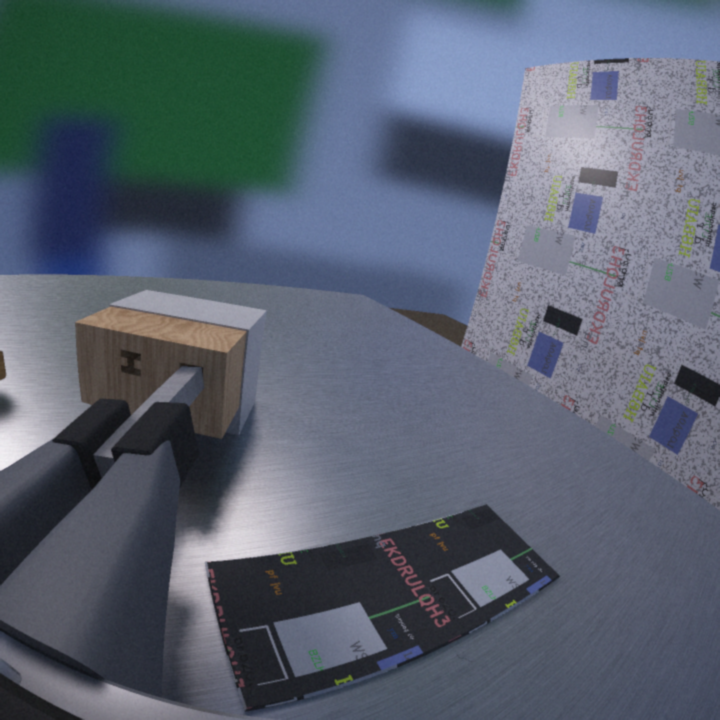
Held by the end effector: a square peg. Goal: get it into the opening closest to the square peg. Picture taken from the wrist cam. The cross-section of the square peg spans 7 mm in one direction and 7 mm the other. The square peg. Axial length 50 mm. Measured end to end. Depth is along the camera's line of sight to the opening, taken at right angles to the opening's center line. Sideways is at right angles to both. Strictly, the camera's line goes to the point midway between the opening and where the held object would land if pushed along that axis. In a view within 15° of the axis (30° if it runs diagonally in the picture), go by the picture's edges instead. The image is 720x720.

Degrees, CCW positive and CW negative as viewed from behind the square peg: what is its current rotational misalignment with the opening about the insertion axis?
11°
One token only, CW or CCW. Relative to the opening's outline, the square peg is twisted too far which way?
CCW
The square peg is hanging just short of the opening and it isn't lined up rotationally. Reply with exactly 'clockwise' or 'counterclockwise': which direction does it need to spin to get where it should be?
clockwise
